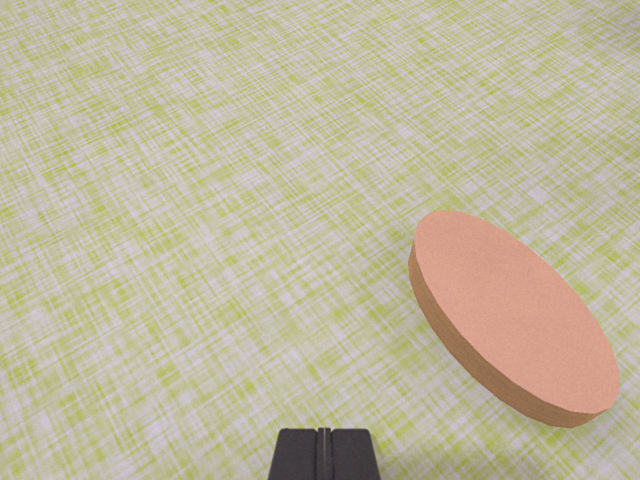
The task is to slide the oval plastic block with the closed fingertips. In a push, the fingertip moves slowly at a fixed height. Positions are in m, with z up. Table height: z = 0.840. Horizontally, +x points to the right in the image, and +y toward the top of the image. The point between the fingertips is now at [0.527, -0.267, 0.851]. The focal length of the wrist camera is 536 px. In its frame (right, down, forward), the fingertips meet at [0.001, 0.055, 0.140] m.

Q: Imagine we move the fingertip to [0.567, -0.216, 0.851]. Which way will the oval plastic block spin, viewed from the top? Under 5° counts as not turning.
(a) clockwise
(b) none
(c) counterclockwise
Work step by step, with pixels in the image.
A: The push goes from [324, 450] to [453, 280].
In the image, it goes mostly up.
The center of mass is at [501, 311]. Projected to the push's height, it's at [504, 306].
The push's line passes left of the center of mass.
Pushing up, left of the center of mass, turns it clockwise.
Answer: a
